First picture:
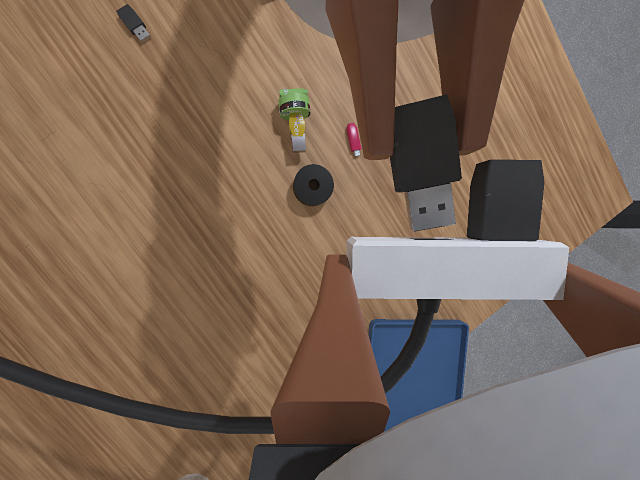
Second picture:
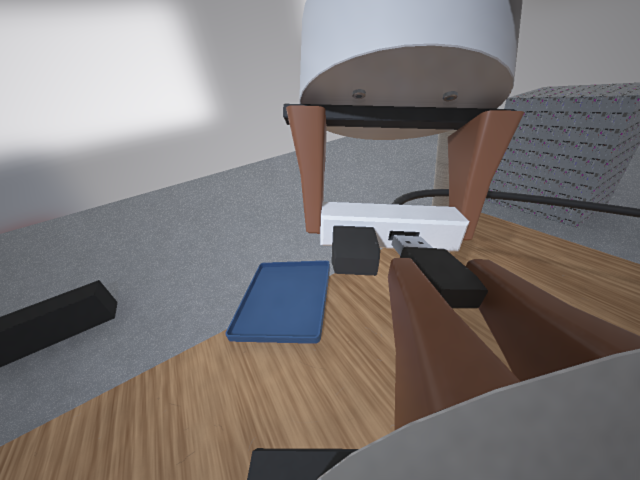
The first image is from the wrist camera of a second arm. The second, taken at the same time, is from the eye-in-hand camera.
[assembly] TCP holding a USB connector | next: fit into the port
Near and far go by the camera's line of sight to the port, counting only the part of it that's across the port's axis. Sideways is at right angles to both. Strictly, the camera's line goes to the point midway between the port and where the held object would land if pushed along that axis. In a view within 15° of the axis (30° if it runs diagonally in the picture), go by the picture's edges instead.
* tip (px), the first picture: (432, 227)
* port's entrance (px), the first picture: (431, 239)
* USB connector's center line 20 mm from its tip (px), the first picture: (422, 159)
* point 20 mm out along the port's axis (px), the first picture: (435, 171)
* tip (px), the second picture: (406, 240)
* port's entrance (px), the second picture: (403, 236)
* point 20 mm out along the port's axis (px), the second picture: (416, 265)
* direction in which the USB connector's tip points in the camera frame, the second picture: [-0.15, -0.47, 0.87]
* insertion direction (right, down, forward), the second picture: [0.06, -0.51, 0.86]
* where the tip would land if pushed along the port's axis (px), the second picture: (404, 236)
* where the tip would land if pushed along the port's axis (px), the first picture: (431, 239)
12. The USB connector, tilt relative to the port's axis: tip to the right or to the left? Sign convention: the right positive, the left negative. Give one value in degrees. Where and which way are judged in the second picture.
-11.5
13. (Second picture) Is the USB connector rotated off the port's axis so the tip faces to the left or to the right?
left
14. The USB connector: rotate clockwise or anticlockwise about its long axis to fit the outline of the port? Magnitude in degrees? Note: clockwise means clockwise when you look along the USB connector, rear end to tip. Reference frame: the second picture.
7.1° anticlockwise
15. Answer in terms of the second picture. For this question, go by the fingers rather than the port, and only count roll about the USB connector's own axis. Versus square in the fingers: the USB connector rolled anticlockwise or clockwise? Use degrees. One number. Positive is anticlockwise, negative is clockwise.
-7.0
